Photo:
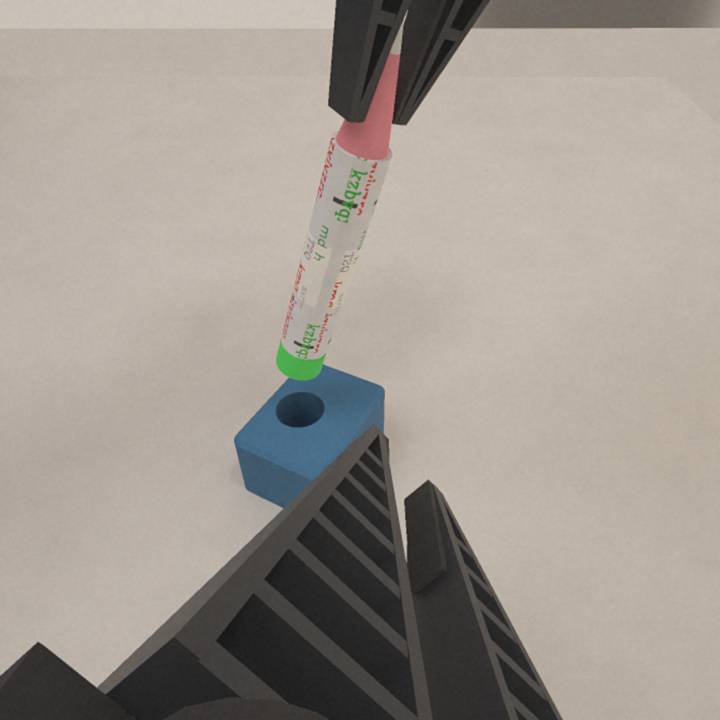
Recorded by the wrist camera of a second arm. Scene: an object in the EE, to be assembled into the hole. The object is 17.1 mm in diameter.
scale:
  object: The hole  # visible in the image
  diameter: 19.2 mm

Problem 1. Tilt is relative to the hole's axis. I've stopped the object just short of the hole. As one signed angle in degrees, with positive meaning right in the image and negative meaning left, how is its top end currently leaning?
16°
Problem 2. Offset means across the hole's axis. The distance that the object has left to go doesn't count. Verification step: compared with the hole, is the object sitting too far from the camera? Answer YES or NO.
YES
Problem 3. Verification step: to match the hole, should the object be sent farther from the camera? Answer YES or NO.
NO
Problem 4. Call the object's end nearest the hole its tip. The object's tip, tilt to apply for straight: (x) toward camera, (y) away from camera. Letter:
x
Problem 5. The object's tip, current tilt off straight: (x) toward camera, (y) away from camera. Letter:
y
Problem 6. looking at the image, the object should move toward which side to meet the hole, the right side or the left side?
the left side
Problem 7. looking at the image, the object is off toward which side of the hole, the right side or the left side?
the right side
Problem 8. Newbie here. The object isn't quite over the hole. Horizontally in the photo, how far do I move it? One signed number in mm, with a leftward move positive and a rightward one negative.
+1 mm
